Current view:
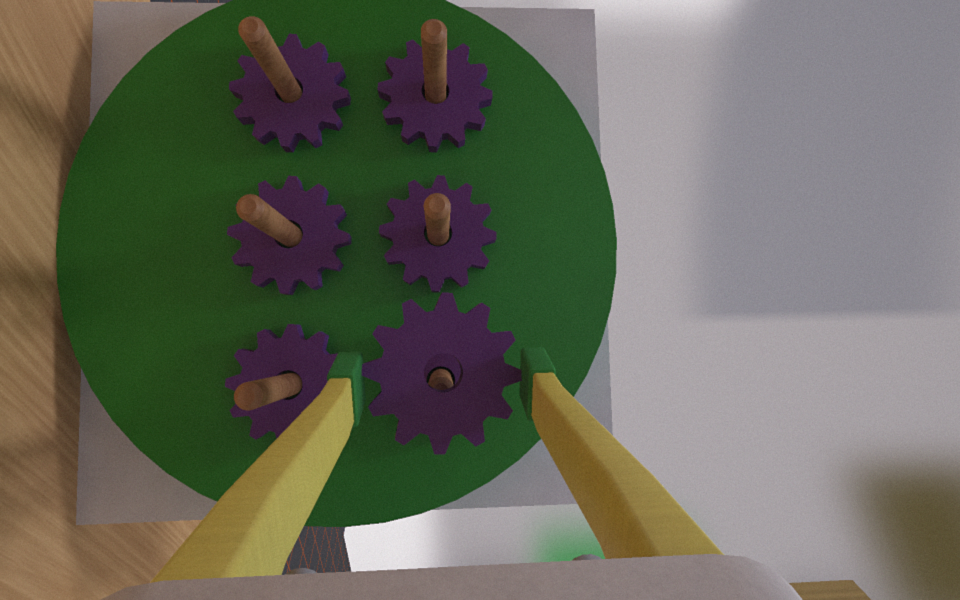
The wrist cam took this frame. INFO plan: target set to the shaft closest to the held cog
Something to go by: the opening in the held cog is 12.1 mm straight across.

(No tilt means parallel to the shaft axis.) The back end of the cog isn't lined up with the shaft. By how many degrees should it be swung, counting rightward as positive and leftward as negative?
-4°
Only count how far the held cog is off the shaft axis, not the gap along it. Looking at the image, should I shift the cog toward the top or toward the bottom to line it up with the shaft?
Shift it toward the bottom of the image.
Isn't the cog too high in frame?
Yes
